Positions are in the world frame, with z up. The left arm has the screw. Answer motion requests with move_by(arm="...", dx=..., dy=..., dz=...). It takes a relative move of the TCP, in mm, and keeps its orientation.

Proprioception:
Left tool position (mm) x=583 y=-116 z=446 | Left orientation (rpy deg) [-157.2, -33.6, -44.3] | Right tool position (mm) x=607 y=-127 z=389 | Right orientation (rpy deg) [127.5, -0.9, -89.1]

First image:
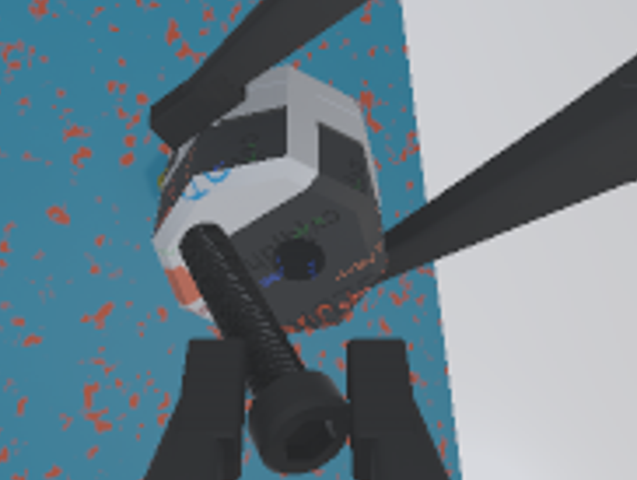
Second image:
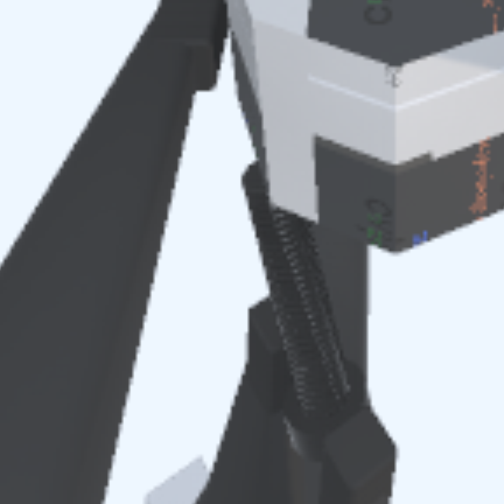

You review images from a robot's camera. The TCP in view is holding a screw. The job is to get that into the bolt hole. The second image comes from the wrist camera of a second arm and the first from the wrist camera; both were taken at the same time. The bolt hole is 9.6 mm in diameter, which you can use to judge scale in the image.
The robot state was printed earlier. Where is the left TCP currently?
x=583 y=-116 z=446
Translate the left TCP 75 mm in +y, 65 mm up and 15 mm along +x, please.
move_by(arm="left", dx=15, dy=75, dz=65)
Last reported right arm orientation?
[127.5, -0.9, -89.1]
